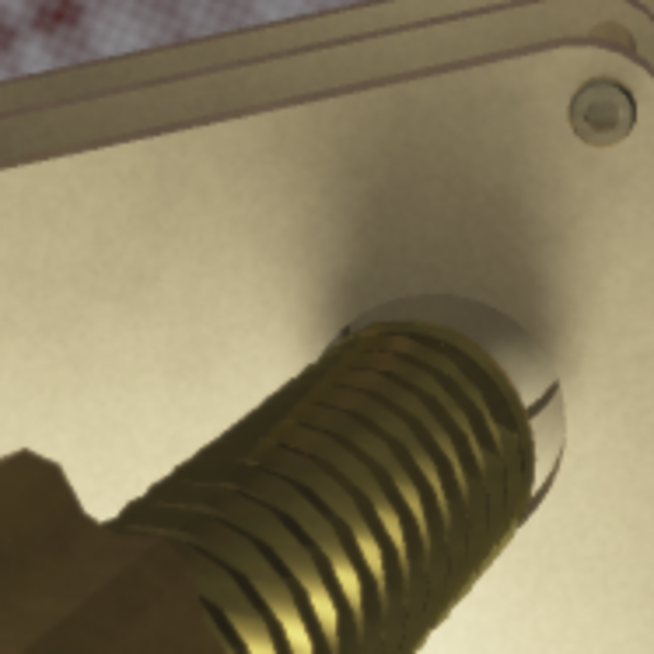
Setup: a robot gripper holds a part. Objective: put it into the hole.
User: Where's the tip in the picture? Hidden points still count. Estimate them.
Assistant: [423, 442]
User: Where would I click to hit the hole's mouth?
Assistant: [432, 427]
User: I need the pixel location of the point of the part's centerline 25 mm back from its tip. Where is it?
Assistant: [250, 606]
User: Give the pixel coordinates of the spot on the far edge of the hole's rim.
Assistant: [396, 557]
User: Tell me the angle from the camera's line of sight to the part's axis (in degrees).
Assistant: 35 degrees
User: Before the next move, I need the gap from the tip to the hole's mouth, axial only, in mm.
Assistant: 5 mm
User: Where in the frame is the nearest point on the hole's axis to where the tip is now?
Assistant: [425, 453]
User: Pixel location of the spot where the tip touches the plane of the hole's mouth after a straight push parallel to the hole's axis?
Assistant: [430, 417]
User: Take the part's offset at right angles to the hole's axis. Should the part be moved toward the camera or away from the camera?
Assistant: away from the camera
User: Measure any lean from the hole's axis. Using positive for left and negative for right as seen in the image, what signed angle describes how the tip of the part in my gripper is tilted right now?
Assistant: -18°
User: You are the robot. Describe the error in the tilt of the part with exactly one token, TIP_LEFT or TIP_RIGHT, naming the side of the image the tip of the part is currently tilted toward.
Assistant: TIP_RIGHT
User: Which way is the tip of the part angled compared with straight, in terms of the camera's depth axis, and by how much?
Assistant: Toward the camera, 5°
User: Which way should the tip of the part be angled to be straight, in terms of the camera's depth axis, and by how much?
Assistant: Away from the camera, 5°
